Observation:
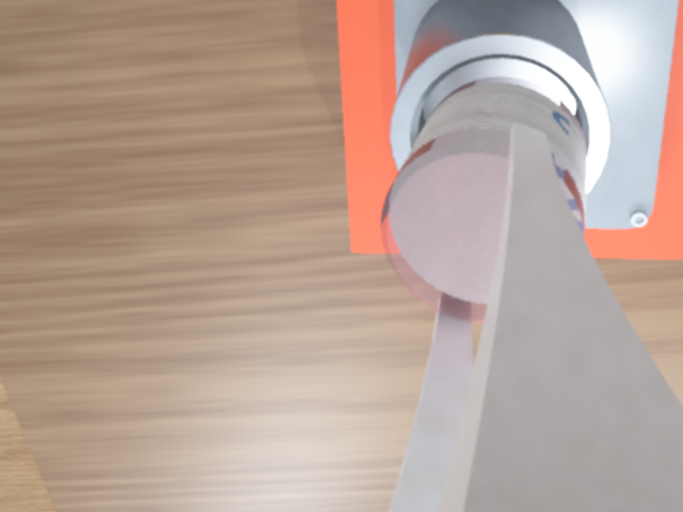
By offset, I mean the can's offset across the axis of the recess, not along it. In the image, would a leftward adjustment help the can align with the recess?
Yes

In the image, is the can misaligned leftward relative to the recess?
No

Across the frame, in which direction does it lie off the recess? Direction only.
right

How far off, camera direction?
1 mm too far from the camera.

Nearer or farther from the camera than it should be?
farther

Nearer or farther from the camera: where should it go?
nearer

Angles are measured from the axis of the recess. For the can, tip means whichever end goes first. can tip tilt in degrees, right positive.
7

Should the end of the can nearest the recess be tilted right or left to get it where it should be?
left

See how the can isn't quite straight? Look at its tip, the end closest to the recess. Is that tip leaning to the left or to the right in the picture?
Right

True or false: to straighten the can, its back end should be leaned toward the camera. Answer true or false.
false

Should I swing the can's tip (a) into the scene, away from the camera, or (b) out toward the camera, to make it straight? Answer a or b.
b

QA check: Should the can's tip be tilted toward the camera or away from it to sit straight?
The tip should be tilted 3° toward the camera.
